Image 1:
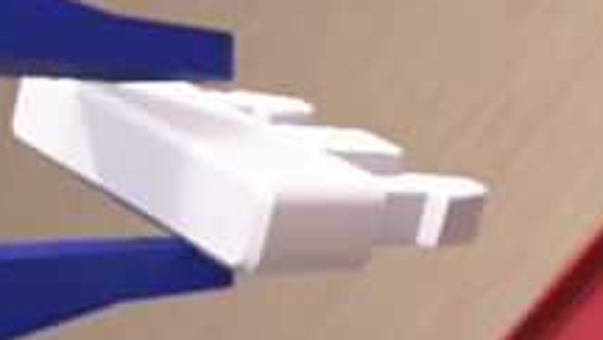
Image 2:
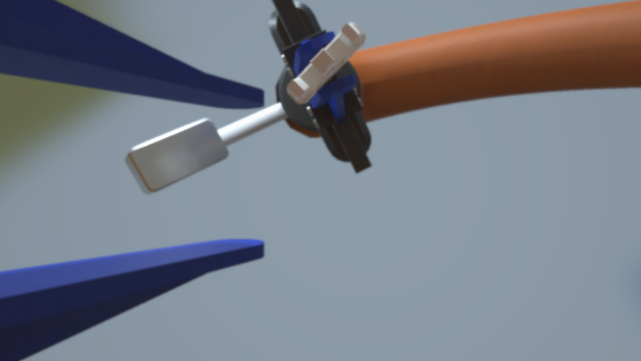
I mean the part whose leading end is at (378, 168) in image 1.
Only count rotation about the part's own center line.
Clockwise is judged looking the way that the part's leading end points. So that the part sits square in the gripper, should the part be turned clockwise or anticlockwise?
Anticlockwise
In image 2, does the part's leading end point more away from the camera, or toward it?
Toward
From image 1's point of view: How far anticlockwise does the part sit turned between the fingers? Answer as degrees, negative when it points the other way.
-19
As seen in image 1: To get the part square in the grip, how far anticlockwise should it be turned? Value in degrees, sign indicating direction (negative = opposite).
19
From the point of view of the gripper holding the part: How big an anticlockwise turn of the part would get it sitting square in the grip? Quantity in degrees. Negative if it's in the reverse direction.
19
